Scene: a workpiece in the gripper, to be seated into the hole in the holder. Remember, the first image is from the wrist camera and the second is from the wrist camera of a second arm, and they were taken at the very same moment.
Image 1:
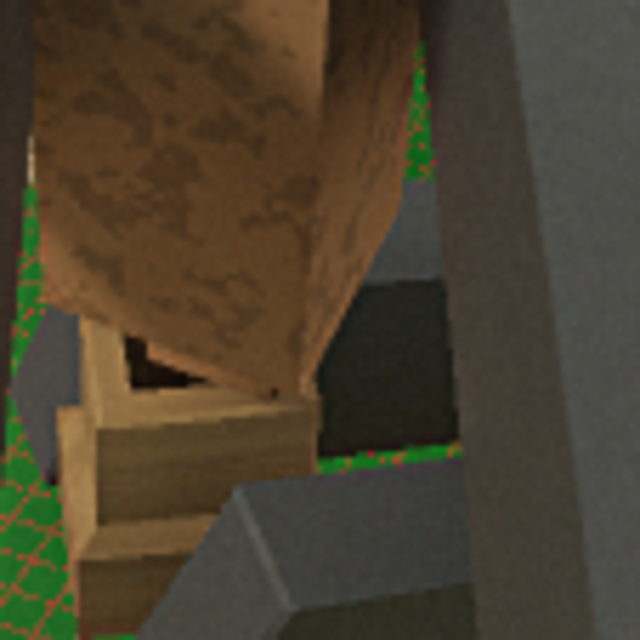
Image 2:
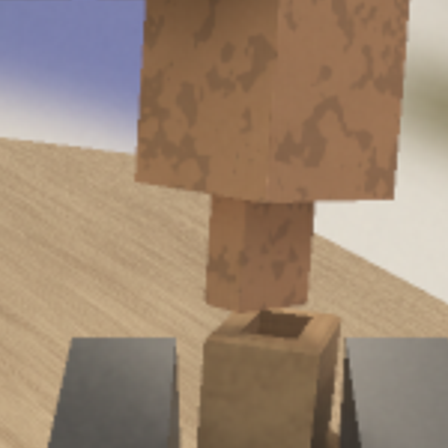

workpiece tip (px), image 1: (222, 358)
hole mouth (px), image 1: (198, 354)
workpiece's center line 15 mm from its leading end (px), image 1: (227, 192)
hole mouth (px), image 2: (277, 324)
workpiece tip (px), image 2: (256, 305)
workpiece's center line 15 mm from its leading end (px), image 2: (269, 125)
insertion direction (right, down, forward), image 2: [-0.08, 0.95, 0.29]
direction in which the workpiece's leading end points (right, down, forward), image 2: [-0.07, 0.96, 0.27]
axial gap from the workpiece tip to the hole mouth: 2 mm
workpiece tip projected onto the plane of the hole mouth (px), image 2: (255, 324)
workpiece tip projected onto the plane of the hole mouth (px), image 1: (221, 375)
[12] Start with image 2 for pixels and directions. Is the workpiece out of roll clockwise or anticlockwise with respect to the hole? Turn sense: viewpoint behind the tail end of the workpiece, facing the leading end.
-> clockwise
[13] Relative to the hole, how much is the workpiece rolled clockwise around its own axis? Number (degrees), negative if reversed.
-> 33
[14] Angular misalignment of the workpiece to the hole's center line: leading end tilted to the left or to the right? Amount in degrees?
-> 1° right
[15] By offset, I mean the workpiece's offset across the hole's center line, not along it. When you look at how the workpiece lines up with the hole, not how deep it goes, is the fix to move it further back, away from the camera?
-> Yes
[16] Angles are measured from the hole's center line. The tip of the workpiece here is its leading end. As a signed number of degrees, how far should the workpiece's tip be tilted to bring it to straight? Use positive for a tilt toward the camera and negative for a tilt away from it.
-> -2°
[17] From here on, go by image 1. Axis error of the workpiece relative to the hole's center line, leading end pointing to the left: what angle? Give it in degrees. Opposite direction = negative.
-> -1
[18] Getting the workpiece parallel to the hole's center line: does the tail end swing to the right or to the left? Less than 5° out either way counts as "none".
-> none
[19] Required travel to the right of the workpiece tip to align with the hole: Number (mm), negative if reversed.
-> -1
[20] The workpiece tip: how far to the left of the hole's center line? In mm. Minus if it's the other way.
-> -1
